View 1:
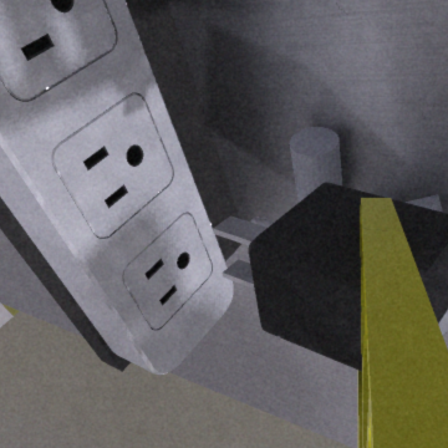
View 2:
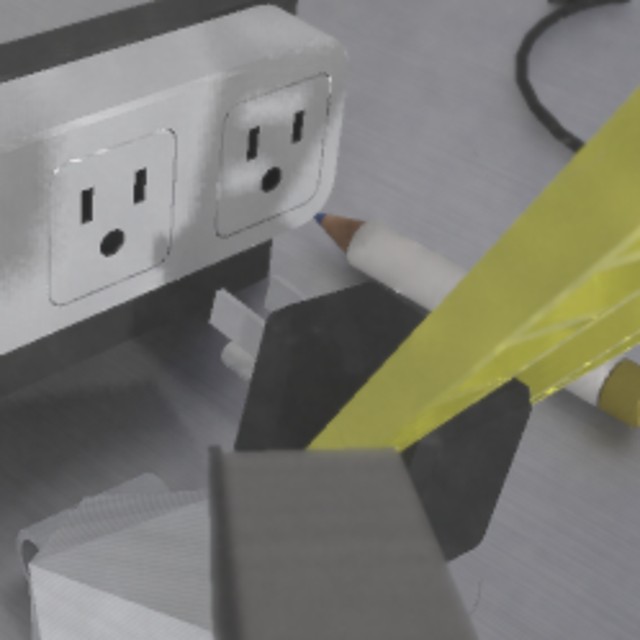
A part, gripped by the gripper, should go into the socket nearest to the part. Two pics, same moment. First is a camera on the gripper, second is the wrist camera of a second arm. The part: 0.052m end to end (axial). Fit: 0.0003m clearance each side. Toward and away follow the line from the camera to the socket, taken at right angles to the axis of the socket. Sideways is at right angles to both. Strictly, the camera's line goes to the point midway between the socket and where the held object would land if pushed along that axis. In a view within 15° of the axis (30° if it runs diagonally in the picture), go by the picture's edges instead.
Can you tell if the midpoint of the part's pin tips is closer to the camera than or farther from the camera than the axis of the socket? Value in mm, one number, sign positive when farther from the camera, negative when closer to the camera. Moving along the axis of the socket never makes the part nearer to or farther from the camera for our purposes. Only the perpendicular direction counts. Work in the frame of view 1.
1.5
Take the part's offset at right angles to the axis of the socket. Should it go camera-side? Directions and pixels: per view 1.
Yes.
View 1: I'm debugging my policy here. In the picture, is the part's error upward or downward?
Downward
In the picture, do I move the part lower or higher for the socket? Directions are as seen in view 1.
Move it higher in the picture.
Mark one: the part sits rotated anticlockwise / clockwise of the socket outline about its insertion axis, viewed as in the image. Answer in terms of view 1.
clockwise
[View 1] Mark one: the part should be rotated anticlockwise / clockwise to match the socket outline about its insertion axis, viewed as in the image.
anticlockwise
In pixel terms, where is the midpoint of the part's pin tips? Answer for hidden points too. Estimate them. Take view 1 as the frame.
(238, 236)
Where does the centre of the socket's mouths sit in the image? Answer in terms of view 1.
(120, 167)
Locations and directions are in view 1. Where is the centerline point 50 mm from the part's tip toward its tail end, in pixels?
(424, 298)
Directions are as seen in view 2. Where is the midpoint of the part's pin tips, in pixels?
(236, 322)
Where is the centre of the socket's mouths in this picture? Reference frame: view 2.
(113, 218)
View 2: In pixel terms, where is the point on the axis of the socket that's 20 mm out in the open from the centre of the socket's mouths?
(176, 267)
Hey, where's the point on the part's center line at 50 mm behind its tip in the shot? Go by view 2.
(453, 490)
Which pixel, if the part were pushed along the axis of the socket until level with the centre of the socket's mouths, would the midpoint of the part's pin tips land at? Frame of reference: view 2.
(88, 207)
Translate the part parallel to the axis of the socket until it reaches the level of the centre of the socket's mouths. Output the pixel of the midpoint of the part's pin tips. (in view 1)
(116, 194)
